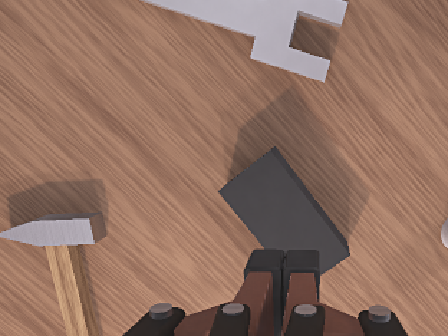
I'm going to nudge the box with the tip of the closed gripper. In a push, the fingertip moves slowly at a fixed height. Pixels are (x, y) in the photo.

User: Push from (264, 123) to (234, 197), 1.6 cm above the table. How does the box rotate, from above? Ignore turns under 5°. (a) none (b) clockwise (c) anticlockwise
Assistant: c
